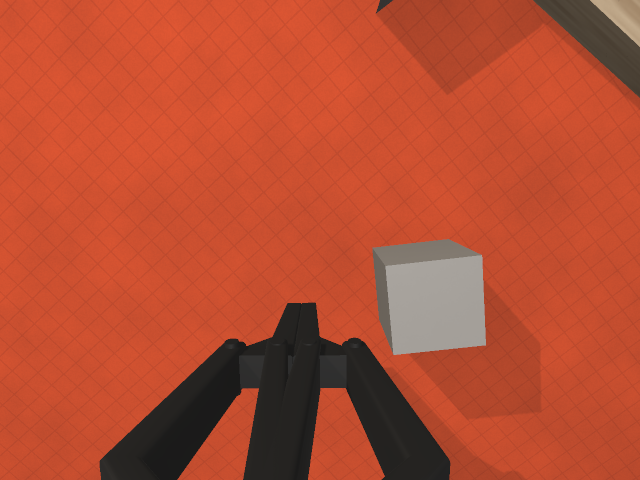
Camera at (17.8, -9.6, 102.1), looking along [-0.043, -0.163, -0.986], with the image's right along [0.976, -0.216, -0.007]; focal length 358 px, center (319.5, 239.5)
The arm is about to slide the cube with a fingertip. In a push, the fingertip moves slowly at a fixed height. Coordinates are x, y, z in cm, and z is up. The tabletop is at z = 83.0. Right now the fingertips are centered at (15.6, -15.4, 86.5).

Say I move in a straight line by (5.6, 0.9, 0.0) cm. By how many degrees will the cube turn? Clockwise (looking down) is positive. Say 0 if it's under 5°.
33
